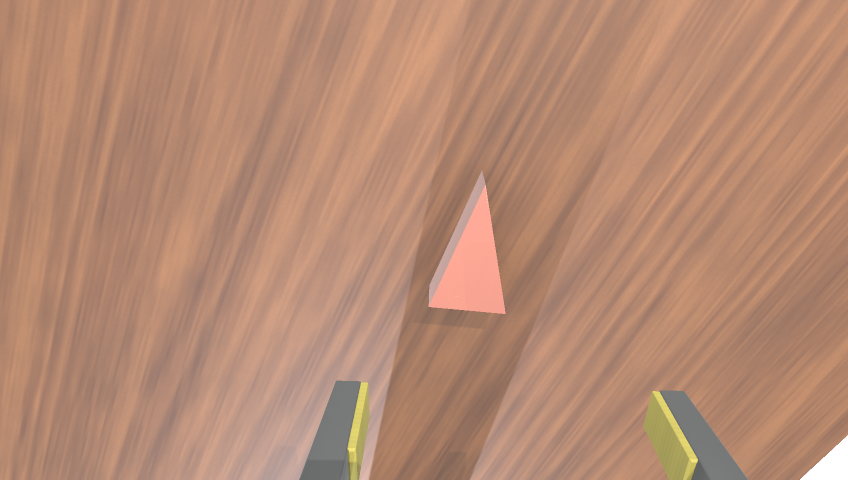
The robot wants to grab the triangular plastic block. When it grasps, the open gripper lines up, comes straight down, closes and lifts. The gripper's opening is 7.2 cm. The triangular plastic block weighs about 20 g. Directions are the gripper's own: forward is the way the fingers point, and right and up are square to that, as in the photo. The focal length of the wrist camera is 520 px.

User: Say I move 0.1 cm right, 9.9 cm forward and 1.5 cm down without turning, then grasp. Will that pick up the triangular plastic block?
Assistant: No
